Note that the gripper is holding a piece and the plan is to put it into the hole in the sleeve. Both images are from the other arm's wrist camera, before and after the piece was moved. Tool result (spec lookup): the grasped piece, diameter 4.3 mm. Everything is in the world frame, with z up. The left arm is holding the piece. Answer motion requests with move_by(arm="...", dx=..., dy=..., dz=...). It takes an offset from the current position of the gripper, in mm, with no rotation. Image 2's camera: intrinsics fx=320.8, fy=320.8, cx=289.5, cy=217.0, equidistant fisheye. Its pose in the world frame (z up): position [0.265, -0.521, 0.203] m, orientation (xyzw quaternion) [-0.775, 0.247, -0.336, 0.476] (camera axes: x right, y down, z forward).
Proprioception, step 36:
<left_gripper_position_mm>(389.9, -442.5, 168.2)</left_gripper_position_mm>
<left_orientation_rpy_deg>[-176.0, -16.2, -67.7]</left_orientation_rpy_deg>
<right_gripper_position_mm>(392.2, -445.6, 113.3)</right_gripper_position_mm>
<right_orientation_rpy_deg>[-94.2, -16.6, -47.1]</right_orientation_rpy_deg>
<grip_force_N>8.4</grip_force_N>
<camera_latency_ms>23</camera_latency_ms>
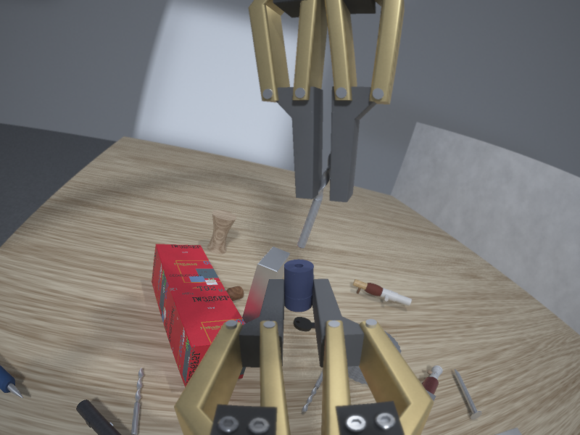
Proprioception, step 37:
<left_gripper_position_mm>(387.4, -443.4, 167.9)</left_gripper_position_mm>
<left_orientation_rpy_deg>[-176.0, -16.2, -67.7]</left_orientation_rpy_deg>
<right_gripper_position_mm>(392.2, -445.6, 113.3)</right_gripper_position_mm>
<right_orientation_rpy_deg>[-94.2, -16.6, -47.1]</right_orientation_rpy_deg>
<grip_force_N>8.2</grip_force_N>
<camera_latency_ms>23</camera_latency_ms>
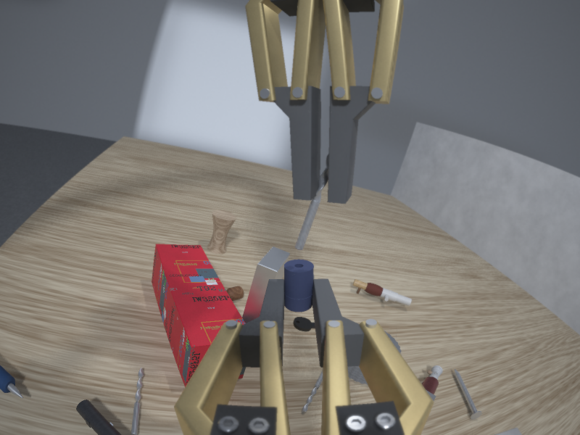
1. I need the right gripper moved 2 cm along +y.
move_by(arm="right", dx=0.0, dy=20.0, dz=0.0)
